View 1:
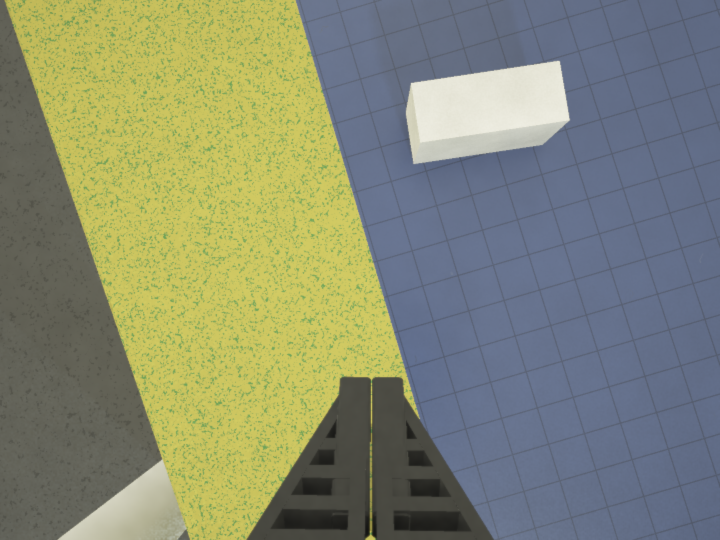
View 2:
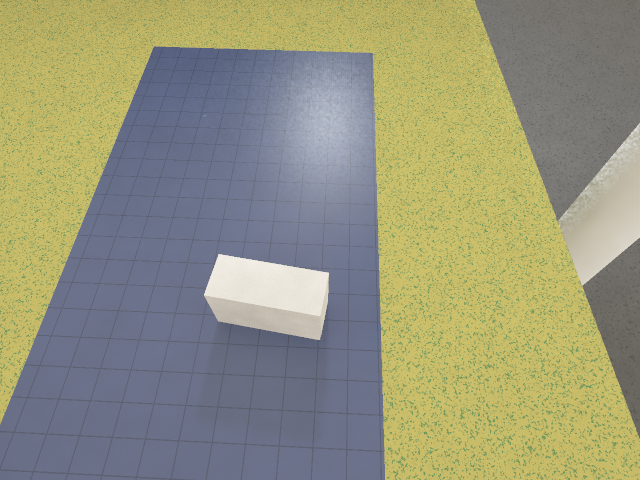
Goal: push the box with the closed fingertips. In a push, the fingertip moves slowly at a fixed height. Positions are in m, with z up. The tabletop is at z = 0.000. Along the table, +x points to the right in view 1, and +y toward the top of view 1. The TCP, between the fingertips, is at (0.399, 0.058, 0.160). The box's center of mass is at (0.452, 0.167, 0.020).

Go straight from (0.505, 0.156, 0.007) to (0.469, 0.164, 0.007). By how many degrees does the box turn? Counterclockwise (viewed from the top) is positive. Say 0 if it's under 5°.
0
